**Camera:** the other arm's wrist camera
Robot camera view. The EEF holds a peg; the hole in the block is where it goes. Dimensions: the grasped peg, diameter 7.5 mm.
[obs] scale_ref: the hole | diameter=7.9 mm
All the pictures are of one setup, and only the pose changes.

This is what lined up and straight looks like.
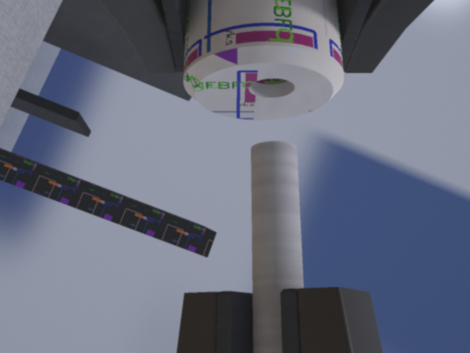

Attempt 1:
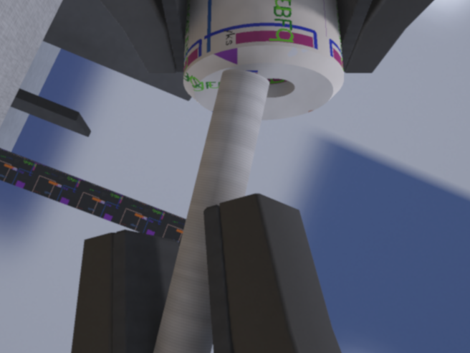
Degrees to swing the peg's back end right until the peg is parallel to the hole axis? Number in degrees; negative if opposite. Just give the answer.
13
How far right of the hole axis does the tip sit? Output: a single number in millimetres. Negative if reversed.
-4.2
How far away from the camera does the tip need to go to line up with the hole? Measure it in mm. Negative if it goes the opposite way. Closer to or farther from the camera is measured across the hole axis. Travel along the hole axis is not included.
8.7
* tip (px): (245, 78)

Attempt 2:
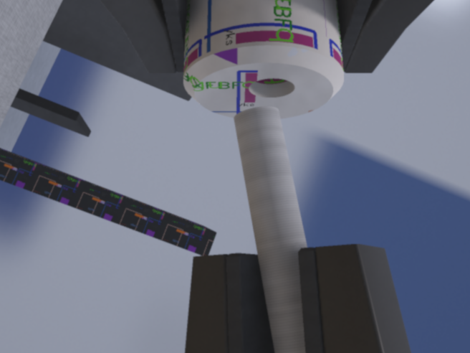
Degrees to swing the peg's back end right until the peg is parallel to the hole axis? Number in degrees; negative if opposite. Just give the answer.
-9
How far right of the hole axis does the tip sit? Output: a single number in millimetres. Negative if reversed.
-2.7
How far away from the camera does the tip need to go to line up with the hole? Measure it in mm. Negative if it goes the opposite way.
2.0
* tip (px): (256, 114)

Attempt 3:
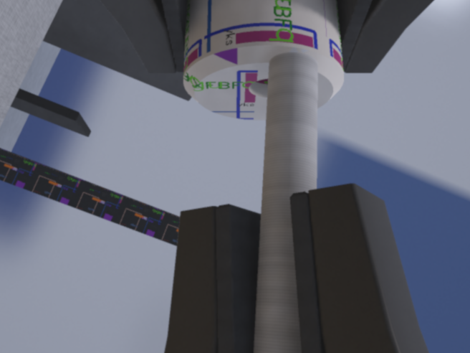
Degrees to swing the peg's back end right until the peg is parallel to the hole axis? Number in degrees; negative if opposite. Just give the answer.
4
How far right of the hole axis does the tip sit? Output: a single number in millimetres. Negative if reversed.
3.6
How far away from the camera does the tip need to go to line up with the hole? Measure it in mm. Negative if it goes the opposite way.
9.4
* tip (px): (293, 64)

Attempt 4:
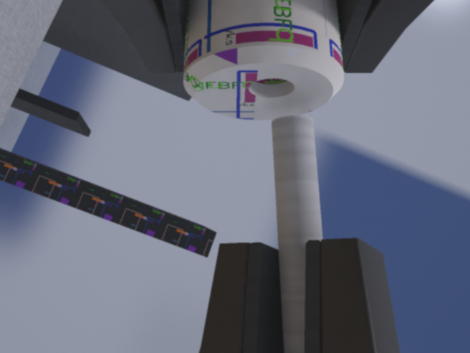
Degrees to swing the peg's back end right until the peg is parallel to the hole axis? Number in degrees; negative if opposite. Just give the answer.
-1
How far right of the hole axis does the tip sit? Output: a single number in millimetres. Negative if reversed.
3.3
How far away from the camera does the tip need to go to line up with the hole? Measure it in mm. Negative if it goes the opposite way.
-6.8
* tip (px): (292, 121)

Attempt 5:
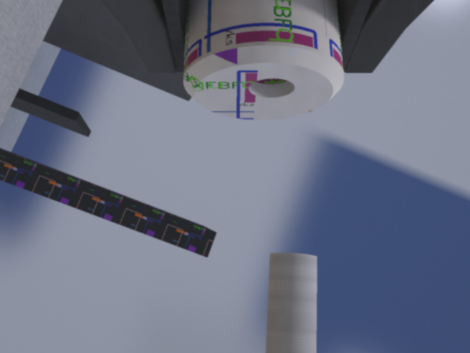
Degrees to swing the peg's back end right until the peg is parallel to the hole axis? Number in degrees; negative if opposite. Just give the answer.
4
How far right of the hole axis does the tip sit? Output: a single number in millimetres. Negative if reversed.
2.5
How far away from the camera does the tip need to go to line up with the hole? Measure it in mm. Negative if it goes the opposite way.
-5.1
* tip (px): (293, 255)

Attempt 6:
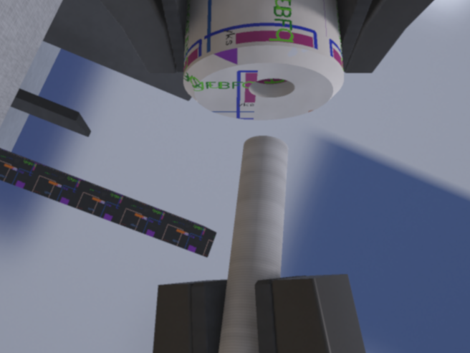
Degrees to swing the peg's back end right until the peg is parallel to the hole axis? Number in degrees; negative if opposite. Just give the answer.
6
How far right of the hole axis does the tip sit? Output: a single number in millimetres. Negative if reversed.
-1.3
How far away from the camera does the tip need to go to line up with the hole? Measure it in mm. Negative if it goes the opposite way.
-1.8
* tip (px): (265, 147)

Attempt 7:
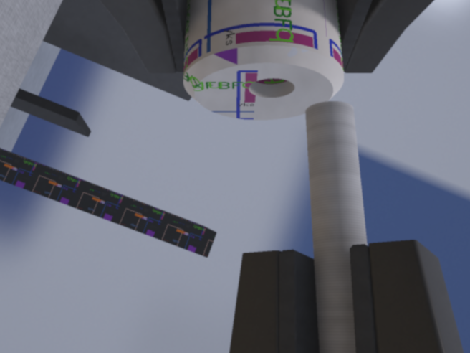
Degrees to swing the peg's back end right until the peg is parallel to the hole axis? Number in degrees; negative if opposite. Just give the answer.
0
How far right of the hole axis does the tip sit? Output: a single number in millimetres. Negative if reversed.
9.2
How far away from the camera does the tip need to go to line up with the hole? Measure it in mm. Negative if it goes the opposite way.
4.2
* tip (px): (329, 110)
